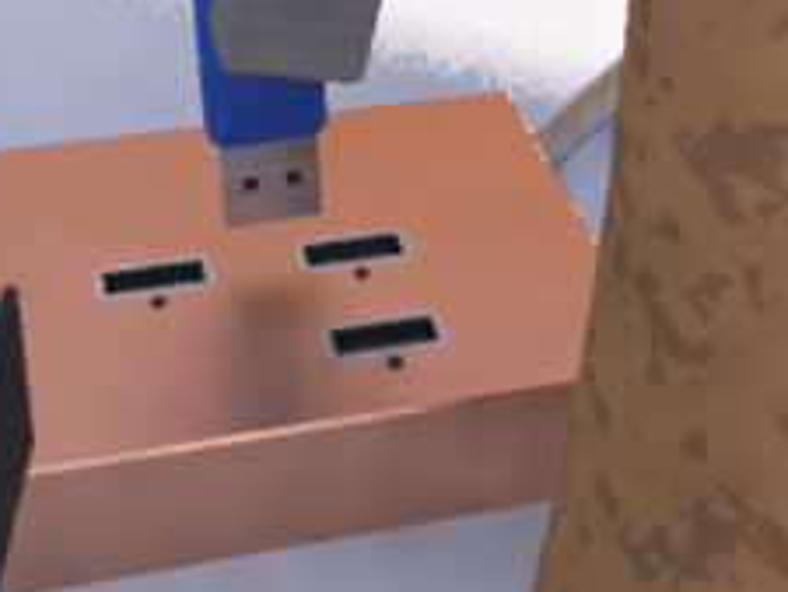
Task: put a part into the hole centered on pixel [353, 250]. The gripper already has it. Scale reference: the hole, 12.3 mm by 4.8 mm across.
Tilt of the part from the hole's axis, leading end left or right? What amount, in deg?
right, 3°

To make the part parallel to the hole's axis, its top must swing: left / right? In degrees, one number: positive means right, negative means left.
3

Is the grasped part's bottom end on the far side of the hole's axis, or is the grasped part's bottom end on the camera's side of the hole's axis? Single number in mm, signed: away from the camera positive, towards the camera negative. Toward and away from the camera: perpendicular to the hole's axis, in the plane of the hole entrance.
-1

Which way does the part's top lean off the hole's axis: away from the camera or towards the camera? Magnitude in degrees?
away, 4°

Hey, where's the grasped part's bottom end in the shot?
[272, 213]

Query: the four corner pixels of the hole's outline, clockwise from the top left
[301, 245], [396, 232], [405, 254], [308, 268]

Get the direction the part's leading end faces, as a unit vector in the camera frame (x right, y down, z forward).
[0.04, 0.95, 0.32]

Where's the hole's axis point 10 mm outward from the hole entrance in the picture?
[353, 182]

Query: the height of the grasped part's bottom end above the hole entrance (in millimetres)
6 mm

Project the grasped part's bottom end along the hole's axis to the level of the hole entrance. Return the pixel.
[273, 256]

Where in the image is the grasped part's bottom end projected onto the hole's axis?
[353, 206]

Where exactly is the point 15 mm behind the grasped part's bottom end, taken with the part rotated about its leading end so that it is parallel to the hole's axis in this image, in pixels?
[270, 107]
